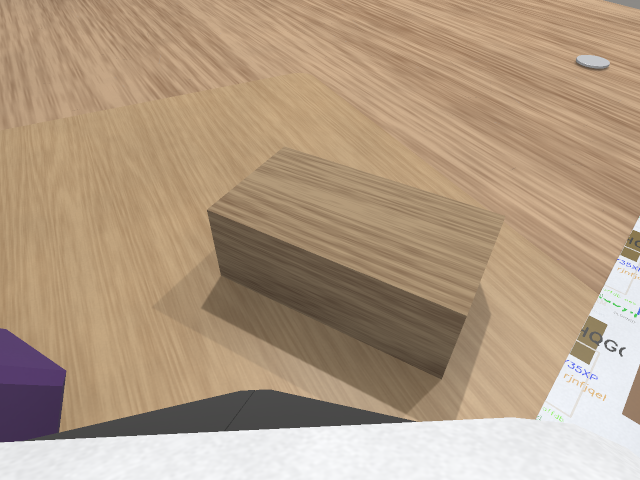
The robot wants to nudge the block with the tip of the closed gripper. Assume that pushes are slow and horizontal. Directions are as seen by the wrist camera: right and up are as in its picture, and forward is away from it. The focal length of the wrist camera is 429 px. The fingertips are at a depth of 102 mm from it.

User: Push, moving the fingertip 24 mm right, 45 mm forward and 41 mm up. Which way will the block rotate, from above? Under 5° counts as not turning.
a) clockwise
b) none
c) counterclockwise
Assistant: b

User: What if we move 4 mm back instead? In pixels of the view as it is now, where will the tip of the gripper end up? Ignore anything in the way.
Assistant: (253, 415)

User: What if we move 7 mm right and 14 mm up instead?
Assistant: (287, 348)

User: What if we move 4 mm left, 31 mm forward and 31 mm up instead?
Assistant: (257, 268)

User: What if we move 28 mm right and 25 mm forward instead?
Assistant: (365, 375)

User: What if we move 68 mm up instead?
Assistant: (256, 123)
